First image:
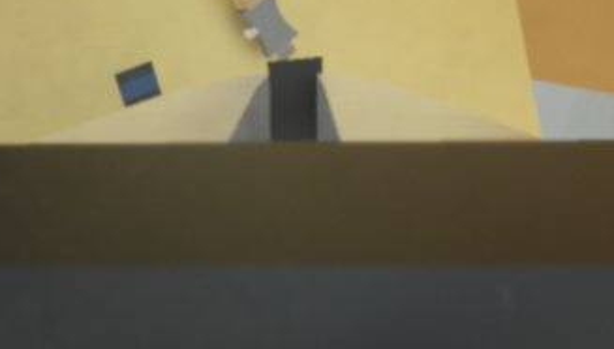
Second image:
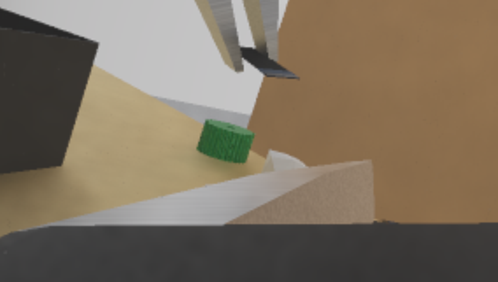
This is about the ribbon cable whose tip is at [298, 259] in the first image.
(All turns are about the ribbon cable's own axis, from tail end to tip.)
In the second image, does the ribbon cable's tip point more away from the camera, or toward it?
Toward

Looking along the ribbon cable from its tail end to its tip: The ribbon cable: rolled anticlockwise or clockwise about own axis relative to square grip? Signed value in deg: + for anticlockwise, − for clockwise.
20

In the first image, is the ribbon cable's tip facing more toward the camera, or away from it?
Away

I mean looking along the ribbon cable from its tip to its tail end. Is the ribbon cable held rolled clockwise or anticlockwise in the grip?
Clockwise
